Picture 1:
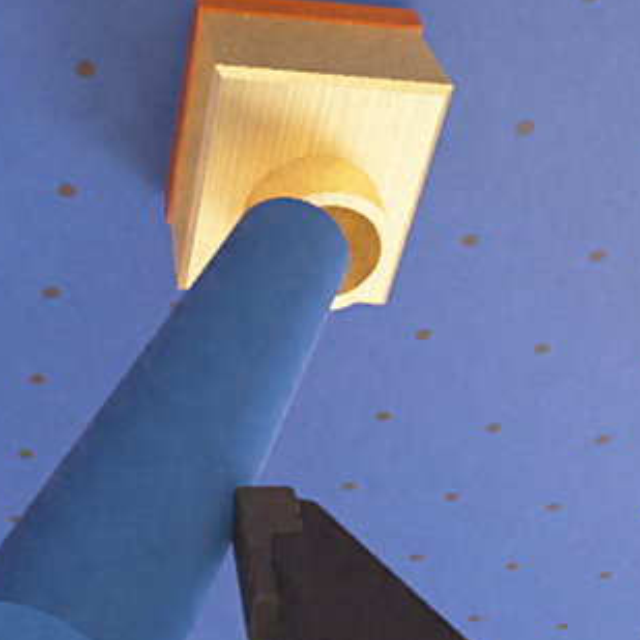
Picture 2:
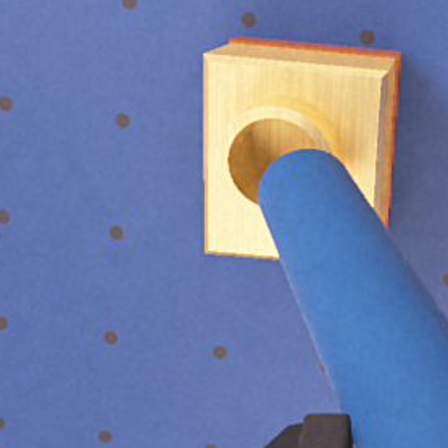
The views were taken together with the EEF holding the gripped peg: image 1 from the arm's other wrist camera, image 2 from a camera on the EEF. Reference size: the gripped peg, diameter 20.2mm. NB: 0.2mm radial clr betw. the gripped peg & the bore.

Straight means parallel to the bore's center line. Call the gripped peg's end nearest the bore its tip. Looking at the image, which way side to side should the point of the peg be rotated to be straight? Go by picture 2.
Right
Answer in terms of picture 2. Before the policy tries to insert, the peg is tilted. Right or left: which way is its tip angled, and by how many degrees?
Left, 22 degrees
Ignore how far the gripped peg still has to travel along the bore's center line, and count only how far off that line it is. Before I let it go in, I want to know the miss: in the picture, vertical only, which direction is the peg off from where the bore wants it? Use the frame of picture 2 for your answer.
Down
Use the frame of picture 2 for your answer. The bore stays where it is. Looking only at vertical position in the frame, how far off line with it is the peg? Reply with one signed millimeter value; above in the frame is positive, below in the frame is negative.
-4.6 mm
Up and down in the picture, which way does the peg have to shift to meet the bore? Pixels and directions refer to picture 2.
Up
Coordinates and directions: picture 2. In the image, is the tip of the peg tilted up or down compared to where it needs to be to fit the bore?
up
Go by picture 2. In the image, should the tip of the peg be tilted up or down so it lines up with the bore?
down
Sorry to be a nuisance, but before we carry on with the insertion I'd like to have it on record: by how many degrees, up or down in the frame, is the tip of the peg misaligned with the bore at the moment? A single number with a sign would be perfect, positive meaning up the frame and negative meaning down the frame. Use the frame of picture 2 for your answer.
+10°
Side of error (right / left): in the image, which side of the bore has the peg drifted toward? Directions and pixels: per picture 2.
Right
